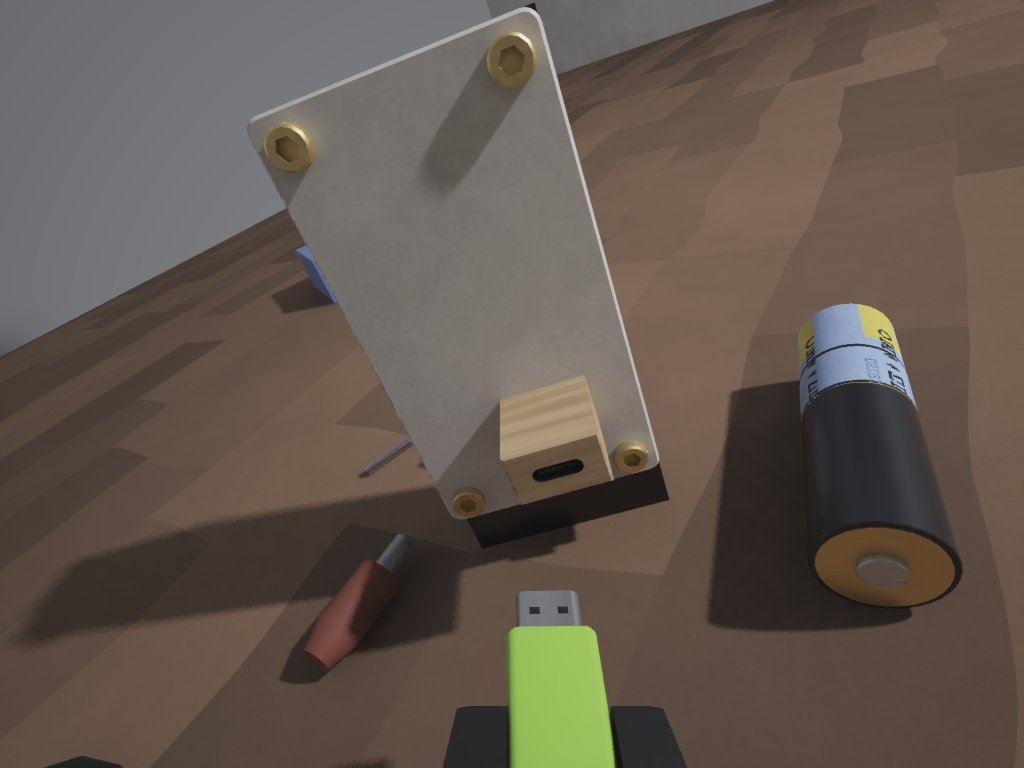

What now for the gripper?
Roll the held plug 19 deg anticlockwise, as seen from its rear end. Move the held plug 3.6 mm to the right and 3.1 mm nearer to the camera. Then slide it straight in.
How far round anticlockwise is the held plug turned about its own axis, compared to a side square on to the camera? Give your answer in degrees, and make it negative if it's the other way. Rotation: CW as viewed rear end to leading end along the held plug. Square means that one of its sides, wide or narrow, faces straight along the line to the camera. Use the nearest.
-5
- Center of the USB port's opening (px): [557, 470]
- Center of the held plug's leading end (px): [546, 595]
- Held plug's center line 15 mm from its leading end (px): [555, 705]
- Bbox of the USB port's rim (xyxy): [532, 459, 583, 482]
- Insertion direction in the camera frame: [-0.02, -0.51, 0.86]
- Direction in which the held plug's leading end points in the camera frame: [-0.02, -0.51, 0.86]
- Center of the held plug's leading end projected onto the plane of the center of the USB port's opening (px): [537, 487]
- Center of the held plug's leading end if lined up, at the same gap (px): [572, 577]
